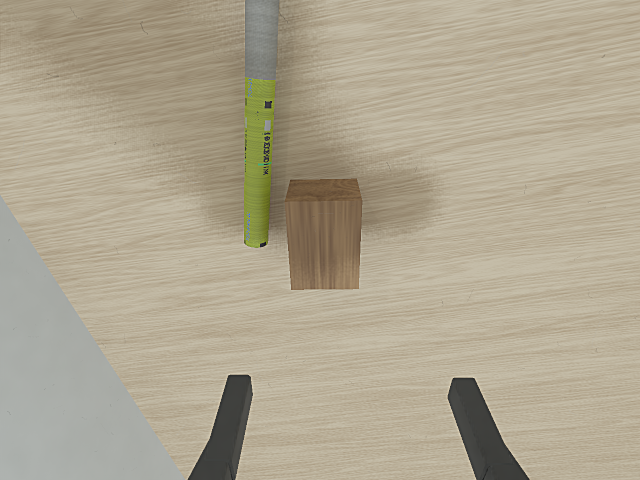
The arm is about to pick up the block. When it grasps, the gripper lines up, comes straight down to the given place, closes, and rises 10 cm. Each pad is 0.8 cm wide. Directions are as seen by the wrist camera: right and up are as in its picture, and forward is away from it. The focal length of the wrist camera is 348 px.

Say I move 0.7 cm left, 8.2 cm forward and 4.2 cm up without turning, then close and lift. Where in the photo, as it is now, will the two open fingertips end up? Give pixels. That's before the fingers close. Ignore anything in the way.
(267, 250) and (382, 252)

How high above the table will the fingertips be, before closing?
4.0 cm

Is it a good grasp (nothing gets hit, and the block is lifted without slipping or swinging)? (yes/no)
no
